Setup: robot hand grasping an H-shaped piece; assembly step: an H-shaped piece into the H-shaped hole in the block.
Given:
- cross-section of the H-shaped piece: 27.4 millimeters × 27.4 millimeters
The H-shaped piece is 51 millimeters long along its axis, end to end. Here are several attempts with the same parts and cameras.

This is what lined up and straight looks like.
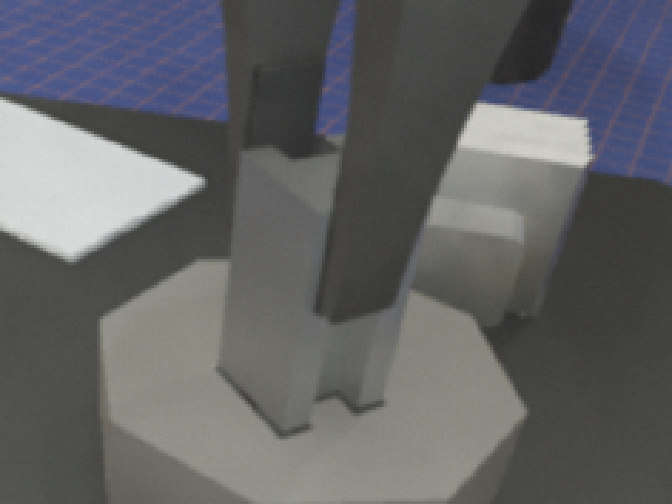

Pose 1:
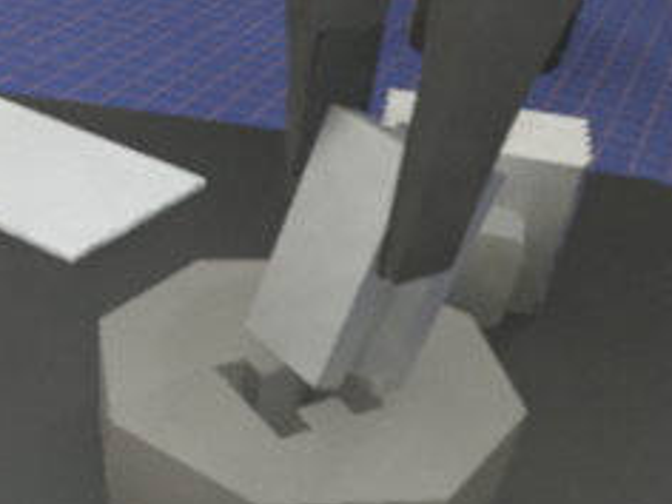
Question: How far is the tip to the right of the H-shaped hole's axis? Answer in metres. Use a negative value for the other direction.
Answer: 0.0042

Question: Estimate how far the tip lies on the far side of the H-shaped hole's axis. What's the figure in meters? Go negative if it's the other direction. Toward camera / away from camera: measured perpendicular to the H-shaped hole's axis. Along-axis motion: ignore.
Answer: 0.0045

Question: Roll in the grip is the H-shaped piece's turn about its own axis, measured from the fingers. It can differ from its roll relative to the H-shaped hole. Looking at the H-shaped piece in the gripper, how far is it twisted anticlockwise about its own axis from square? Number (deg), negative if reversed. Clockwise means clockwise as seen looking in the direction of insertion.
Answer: 0
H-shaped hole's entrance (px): (298, 384)

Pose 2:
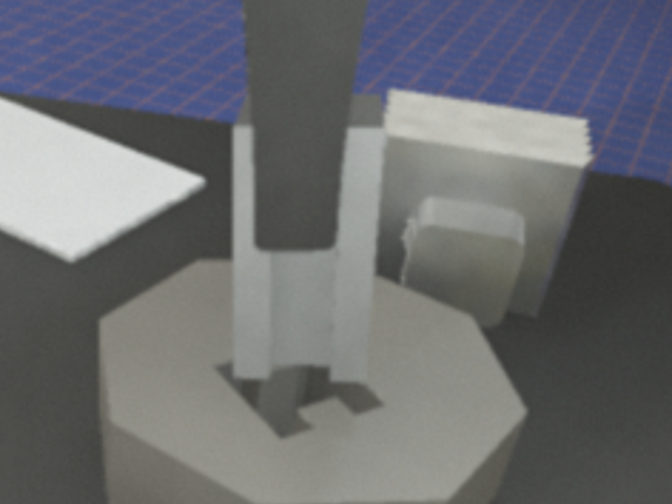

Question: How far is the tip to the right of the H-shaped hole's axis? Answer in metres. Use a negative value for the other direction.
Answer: -0.0007

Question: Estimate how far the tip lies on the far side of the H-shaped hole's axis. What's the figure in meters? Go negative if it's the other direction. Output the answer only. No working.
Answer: -0.0027

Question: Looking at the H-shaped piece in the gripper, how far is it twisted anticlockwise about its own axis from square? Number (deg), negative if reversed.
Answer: -6
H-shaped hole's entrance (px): (298, 384)

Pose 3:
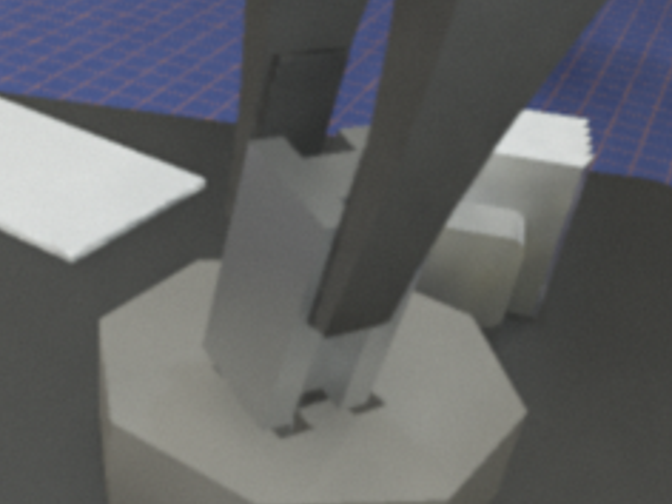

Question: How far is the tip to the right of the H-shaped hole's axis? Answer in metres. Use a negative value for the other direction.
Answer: -0.0038

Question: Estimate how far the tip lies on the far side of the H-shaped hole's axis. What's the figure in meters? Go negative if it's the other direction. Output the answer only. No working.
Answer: -0.0052

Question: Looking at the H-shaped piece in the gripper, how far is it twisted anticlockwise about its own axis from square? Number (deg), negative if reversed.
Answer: 0
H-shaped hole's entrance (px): (298, 384)

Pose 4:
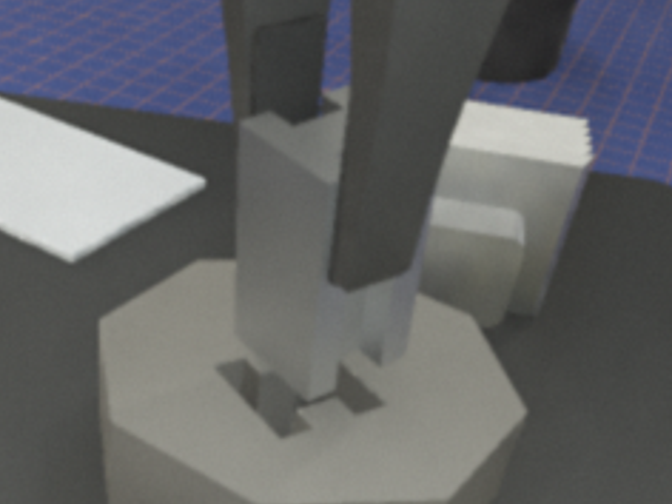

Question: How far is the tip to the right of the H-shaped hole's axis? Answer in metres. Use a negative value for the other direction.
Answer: 0.0028

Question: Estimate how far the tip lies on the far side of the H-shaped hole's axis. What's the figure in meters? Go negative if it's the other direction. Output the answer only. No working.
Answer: 0.0027

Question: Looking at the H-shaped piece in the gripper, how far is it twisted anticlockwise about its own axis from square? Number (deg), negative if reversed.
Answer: 4
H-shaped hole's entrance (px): (298, 384)

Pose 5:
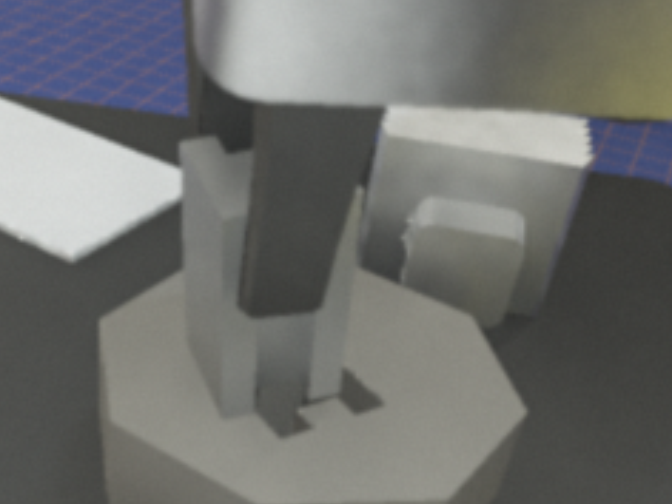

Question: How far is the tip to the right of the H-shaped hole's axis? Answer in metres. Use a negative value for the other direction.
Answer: -0.0093

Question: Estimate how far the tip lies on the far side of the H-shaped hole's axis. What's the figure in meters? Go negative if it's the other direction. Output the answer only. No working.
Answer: 0.0004

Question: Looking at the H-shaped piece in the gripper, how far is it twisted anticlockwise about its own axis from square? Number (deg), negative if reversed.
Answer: 0
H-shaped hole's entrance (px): (298, 384)

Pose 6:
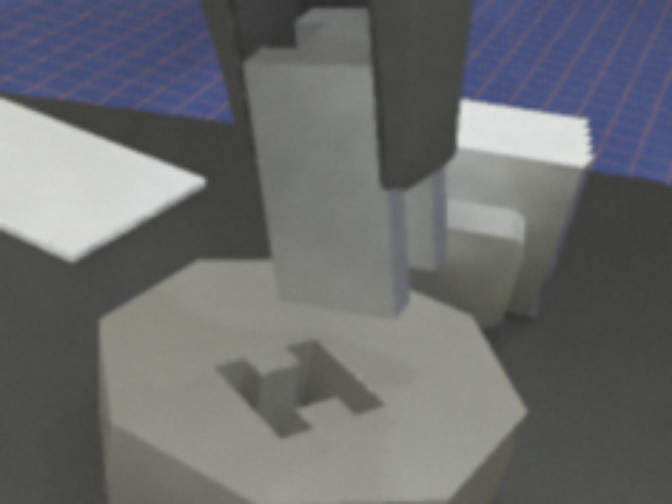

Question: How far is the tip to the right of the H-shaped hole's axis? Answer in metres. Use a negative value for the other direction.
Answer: 0.0095

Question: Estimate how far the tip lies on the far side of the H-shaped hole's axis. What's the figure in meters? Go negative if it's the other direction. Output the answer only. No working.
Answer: 0.0089

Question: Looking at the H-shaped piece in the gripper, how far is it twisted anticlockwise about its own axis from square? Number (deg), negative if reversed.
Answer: 15
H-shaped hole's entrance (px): (298, 384)

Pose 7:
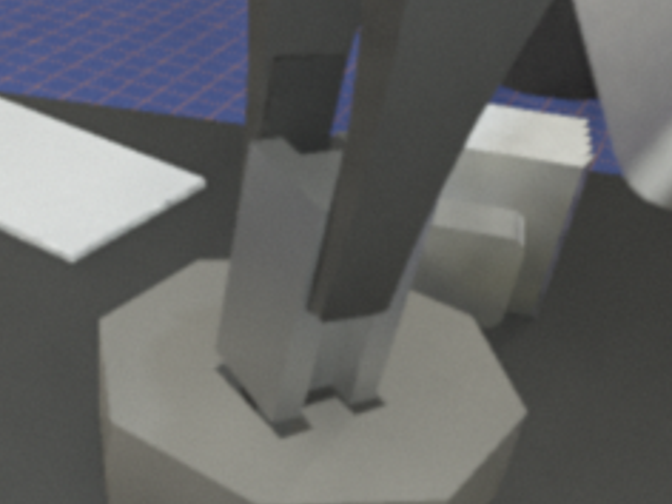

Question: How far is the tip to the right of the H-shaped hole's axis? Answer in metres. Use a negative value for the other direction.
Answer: -0.0015

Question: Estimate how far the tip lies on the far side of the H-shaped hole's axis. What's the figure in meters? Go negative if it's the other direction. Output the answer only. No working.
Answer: 0.0020

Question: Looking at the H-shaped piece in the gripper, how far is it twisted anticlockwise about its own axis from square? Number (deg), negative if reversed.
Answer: 4
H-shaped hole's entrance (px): (298, 384)
